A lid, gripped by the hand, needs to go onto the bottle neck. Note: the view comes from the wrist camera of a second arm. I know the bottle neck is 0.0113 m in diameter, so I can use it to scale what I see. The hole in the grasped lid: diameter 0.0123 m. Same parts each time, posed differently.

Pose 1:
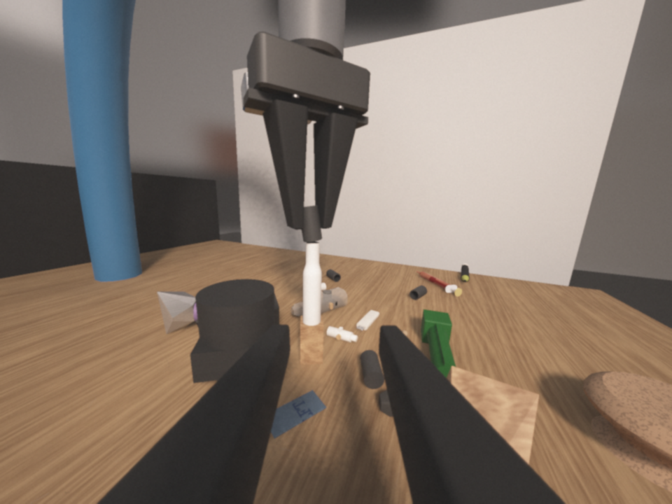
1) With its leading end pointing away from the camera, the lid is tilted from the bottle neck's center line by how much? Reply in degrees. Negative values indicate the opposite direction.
0
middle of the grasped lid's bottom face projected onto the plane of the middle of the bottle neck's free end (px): [312, 242]
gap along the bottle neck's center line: 2.2 mm

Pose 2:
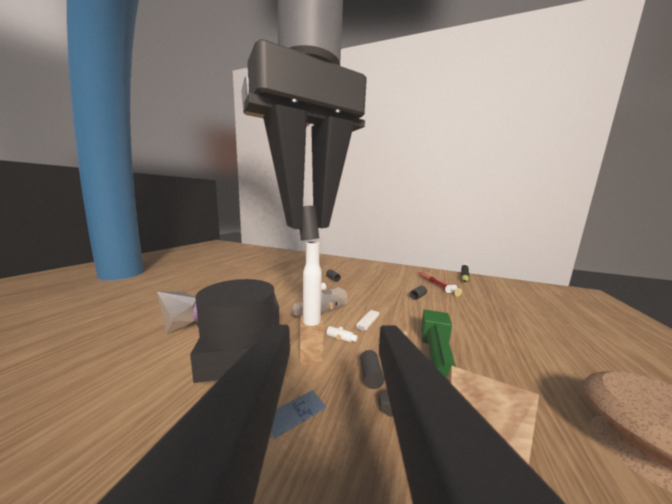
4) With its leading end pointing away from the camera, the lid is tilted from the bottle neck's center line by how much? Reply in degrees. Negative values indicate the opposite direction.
-9
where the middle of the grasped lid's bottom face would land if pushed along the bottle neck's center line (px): [310, 241]
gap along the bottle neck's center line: 1.8 mm

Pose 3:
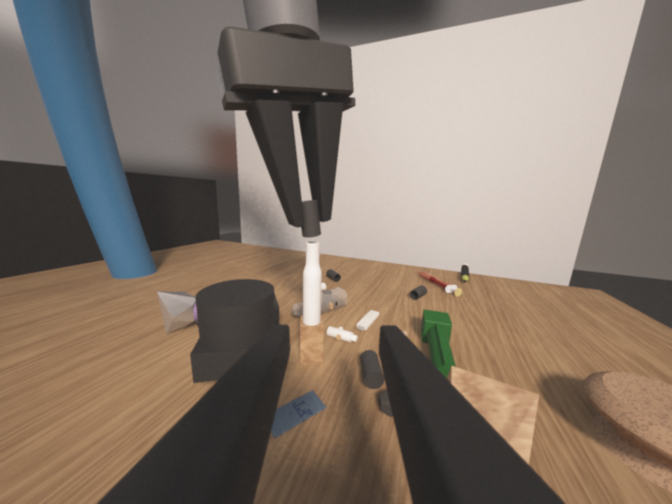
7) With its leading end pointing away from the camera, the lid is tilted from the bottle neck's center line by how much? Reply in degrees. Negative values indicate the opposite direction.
6
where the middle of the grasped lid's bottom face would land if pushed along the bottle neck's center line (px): [311, 242]
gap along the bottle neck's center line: 6.1 mm

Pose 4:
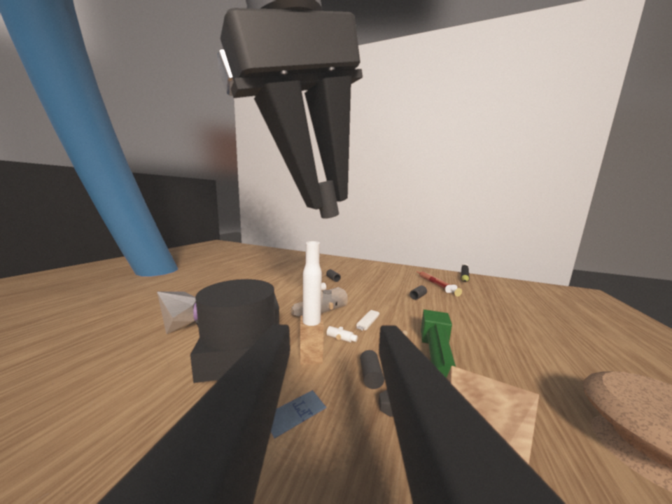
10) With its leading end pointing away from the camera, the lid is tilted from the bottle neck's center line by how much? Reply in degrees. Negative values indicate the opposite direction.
11
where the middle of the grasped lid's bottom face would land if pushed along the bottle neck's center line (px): [329, 241]
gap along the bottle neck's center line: 22.2 mm

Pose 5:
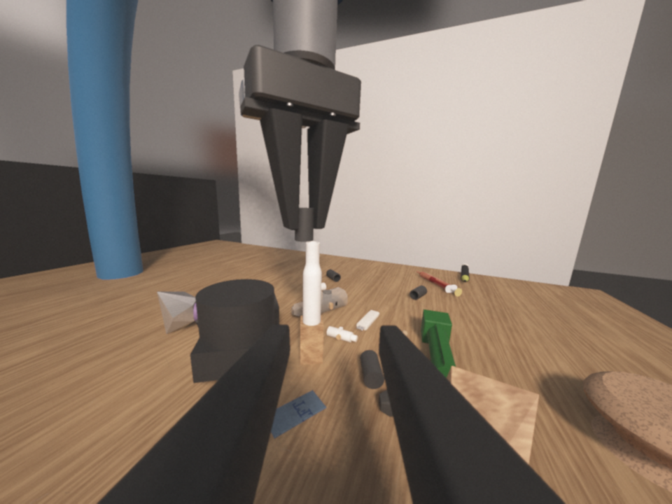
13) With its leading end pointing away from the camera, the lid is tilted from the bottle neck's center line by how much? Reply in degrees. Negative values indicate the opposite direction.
0
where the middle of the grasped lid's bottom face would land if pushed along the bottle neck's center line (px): [304, 240]
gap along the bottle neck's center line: 0.2 mm

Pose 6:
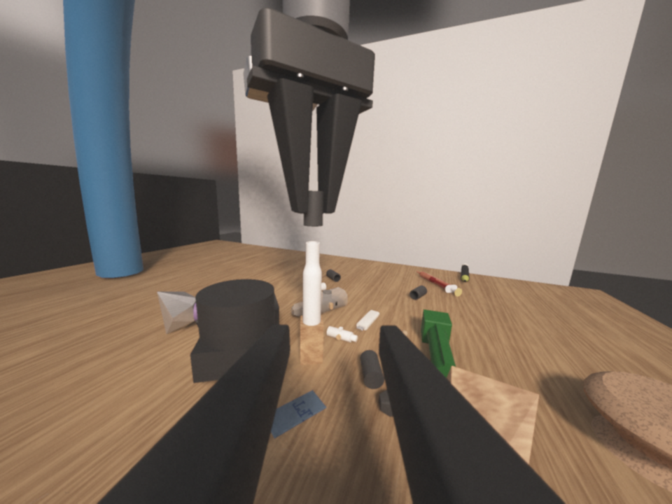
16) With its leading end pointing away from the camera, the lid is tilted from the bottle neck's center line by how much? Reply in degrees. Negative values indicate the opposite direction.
0
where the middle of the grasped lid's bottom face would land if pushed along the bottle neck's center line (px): [312, 242]
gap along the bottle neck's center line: 14.4 mm
